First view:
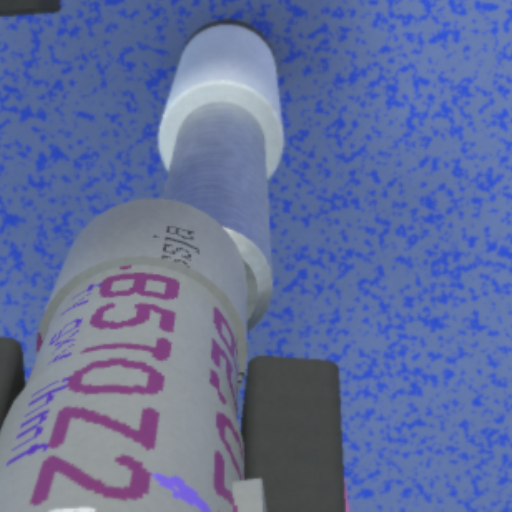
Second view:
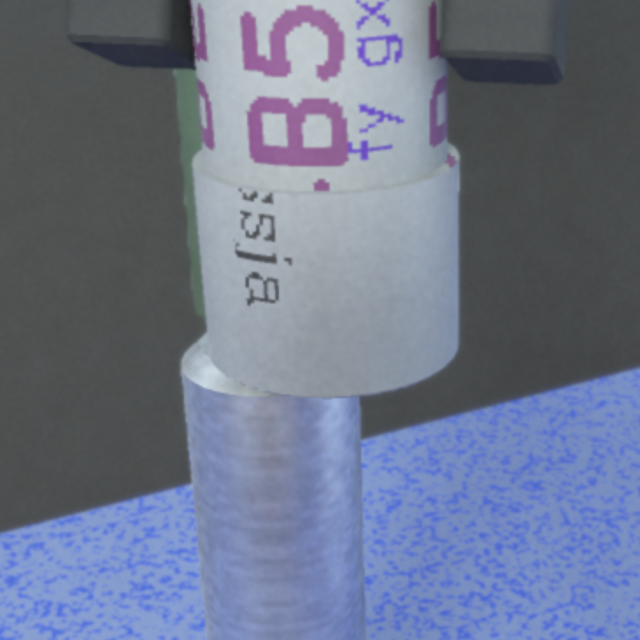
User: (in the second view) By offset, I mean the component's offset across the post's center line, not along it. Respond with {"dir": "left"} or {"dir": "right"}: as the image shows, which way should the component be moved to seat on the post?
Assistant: {"dir": "left"}
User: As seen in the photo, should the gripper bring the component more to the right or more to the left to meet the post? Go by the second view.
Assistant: It should bring it more to the left.
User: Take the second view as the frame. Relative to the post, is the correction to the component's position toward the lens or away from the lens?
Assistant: Away from the lens
